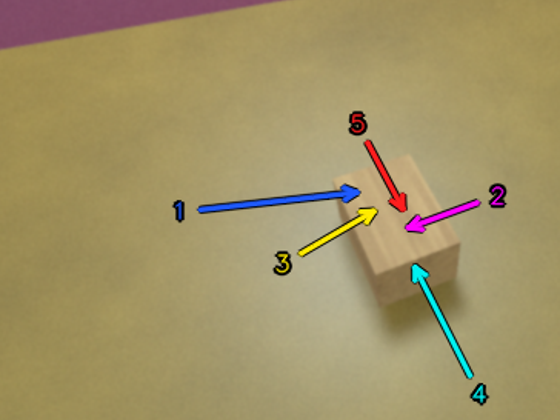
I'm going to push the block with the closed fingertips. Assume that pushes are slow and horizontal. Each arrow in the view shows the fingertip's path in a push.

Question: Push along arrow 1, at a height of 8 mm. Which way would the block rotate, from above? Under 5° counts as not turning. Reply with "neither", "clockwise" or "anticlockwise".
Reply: clockwise
